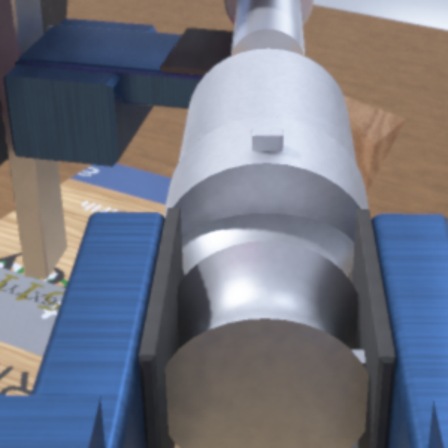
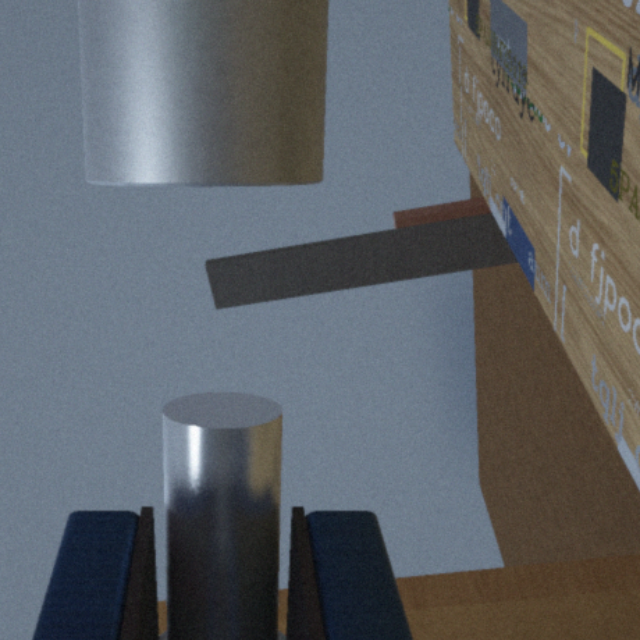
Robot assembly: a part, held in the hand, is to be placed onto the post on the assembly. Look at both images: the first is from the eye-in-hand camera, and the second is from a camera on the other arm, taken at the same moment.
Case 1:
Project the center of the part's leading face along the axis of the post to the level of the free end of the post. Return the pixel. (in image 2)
[206, 408]

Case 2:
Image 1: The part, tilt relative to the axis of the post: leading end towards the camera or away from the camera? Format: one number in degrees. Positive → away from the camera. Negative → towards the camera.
0

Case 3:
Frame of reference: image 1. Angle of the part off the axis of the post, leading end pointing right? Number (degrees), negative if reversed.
0

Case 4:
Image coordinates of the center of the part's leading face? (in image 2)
[204, 182]

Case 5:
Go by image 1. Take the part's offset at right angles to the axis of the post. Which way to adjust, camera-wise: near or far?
Far.

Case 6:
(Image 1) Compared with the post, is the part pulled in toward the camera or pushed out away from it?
Pulled in

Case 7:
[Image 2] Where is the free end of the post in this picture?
[222, 409]

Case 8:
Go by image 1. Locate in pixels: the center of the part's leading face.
[268, 120]

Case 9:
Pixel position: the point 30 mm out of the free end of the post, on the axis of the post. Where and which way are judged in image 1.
[266, 155]

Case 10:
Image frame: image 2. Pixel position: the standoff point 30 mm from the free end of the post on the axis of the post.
[222, 110]

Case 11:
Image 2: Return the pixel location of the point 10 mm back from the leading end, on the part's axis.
[204, 74]

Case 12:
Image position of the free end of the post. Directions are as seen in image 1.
[268, 63]

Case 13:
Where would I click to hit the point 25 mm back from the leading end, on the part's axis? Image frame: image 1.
[267, 223]

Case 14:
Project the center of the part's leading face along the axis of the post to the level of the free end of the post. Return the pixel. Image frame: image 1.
[268, 54]
